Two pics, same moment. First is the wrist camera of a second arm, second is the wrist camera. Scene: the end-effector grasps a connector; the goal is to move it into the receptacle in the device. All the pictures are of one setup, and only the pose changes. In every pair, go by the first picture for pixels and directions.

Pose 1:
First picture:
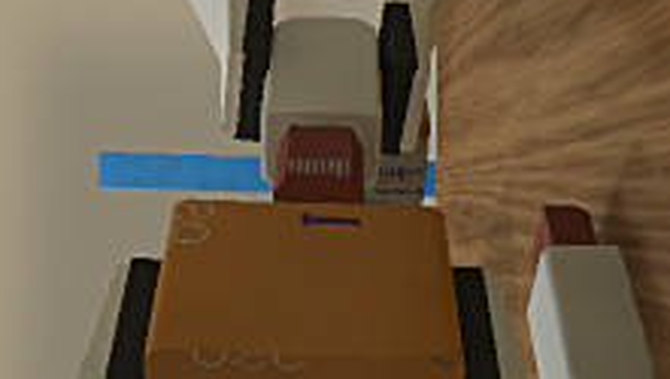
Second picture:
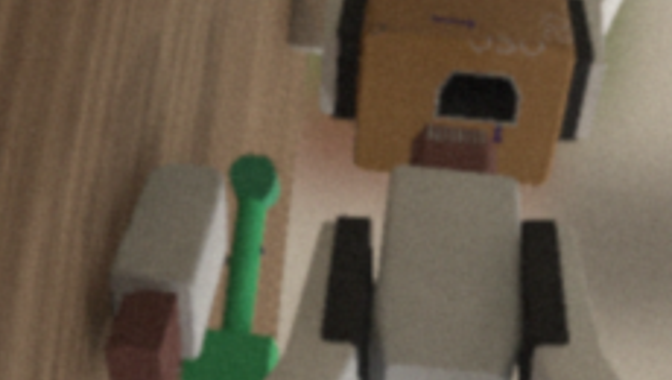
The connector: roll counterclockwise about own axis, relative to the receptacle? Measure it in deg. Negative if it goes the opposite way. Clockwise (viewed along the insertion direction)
0

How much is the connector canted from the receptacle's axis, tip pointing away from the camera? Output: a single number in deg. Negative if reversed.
-1

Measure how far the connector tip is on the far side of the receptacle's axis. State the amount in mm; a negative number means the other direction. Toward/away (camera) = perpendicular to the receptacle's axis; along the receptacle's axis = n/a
-0.1
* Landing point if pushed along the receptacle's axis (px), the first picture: (316, 268)
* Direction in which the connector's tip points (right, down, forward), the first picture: [-0.04, 0.48, -0.88]

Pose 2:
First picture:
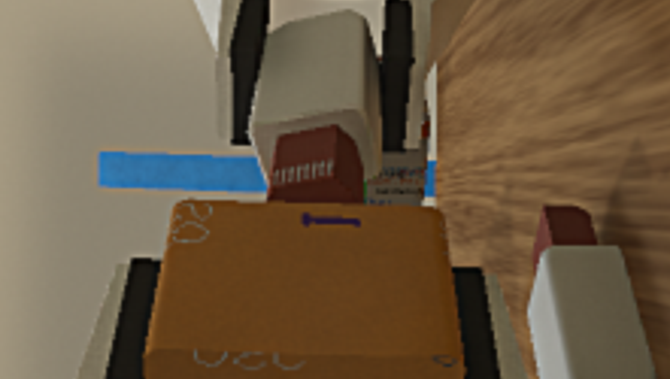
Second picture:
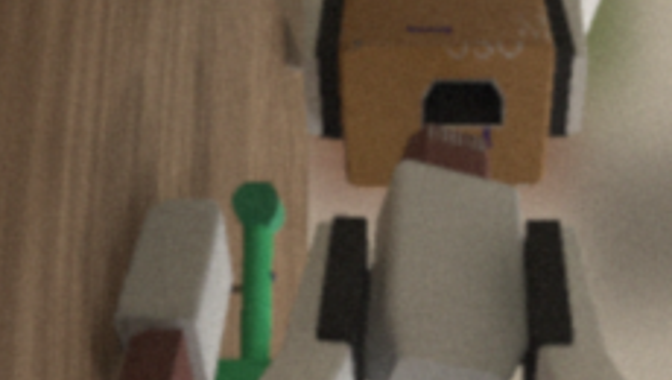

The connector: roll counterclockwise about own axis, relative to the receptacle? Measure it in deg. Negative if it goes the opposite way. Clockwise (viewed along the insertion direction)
-17

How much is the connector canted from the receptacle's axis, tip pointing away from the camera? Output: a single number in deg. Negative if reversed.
0

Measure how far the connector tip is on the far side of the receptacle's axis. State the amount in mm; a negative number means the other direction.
-0.2
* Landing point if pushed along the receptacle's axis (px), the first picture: (308, 268)
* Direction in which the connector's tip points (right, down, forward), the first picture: [-0.06, 0.50, -0.86]

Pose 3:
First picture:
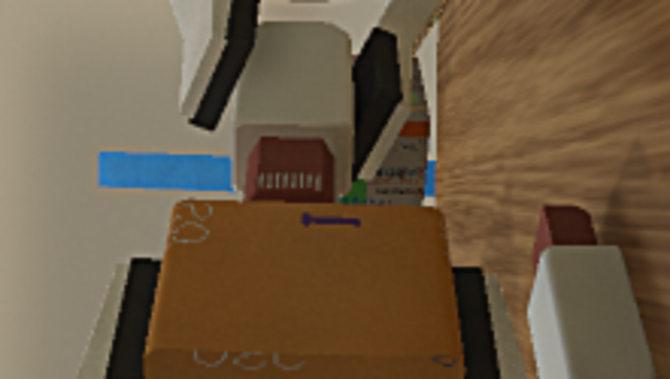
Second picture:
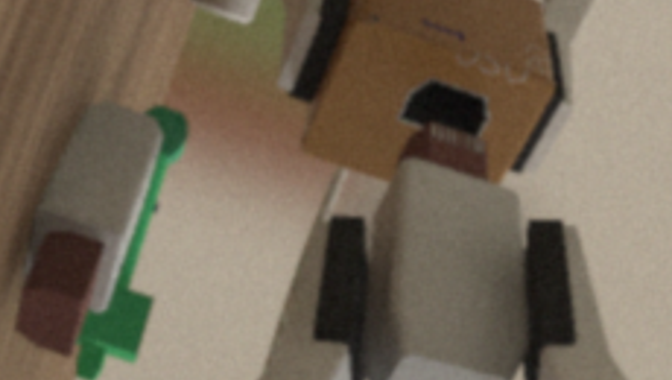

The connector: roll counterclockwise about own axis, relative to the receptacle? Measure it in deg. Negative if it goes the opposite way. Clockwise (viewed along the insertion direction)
0

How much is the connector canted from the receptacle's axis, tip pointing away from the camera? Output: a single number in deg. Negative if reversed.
0

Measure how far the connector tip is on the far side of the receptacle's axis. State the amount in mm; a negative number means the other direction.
0.0
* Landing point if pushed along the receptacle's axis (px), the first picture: (286, 268)
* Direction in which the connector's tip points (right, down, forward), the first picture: [-0.02, 0.50, -0.87]
